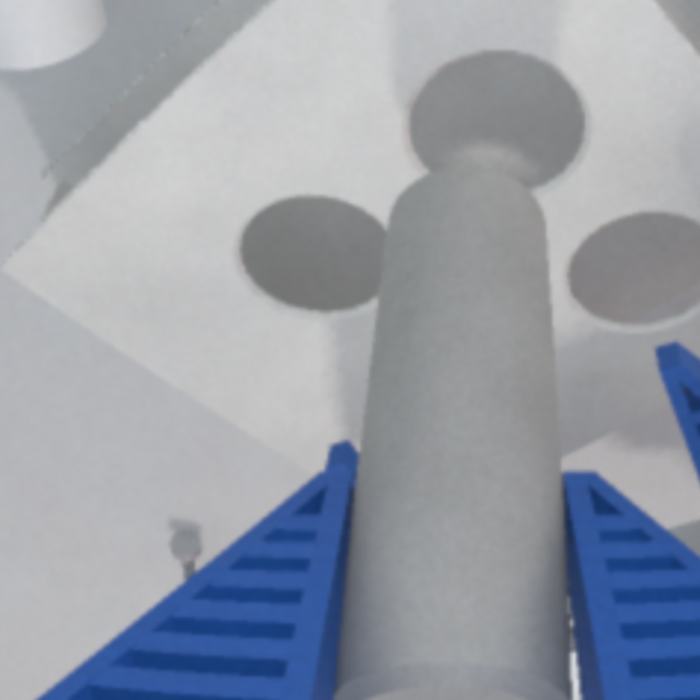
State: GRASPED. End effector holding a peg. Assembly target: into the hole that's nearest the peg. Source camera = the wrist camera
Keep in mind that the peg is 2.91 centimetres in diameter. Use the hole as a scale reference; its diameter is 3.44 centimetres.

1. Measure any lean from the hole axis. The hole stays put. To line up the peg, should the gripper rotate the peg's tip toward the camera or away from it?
Rotate the tip 2° toward the camera.
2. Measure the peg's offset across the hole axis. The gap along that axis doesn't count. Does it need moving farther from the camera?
No.
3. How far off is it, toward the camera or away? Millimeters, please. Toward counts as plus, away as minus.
-8.2 mm
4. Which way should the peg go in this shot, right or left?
It should go right.
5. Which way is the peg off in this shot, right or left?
It's off to the left.
